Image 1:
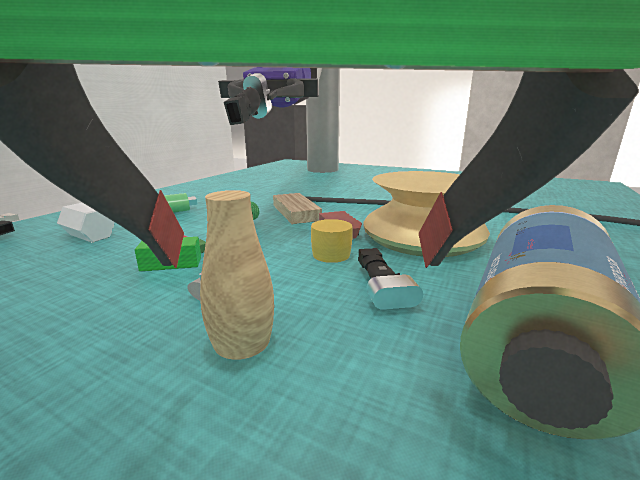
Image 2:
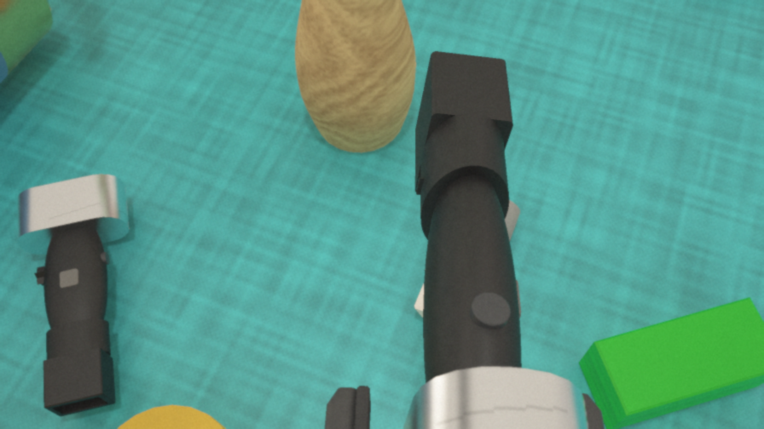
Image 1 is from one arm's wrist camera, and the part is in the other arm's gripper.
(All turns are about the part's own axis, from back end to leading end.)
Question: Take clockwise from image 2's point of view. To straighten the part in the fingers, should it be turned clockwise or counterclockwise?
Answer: counterclockwise
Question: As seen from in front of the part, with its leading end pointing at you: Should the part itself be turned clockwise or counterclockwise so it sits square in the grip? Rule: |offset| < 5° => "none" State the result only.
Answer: clockwise
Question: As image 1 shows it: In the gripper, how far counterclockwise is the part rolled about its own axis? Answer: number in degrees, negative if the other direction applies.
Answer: +7
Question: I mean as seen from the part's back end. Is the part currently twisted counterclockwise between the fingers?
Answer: no
